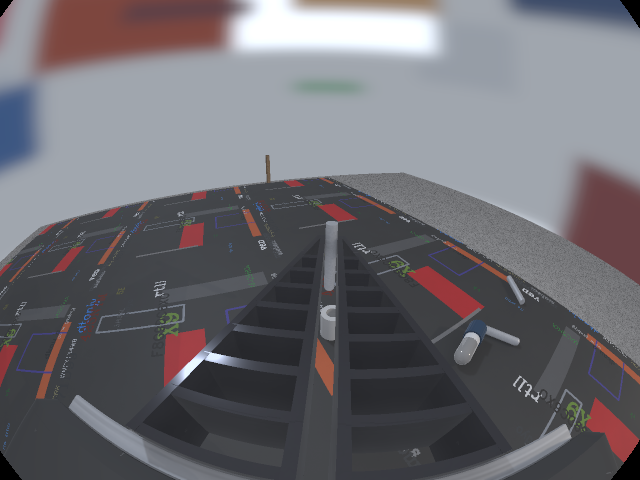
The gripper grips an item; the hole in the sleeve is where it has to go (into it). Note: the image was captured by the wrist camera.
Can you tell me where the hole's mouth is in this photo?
(332, 312)

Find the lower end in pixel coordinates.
(328, 289)

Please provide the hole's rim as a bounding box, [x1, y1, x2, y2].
[326, 308, 338, 317]

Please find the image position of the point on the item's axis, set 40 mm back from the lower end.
(331, 230)

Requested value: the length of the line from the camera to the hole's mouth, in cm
15.8 cm

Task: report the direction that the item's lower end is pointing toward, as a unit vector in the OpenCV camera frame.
[-0.01, 0.90, 0.43]

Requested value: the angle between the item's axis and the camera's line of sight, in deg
51 degrees

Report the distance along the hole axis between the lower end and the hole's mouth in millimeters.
17 mm

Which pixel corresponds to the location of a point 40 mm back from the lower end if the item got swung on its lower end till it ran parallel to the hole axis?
(331, 230)

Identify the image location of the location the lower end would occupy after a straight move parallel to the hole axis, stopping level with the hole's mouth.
(327, 309)

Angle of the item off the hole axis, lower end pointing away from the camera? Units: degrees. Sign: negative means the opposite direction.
0

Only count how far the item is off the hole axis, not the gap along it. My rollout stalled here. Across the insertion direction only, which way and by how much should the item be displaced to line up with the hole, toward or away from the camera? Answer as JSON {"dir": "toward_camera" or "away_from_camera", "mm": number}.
{"dir": "toward_camera", "mm": 3}

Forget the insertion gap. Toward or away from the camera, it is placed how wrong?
Too far away from the camera

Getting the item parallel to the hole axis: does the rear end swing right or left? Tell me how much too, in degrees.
0 degrees

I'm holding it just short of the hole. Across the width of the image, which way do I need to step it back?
To the right.

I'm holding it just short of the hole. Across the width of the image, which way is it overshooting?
To the left.

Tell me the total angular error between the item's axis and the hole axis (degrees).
0 degrees
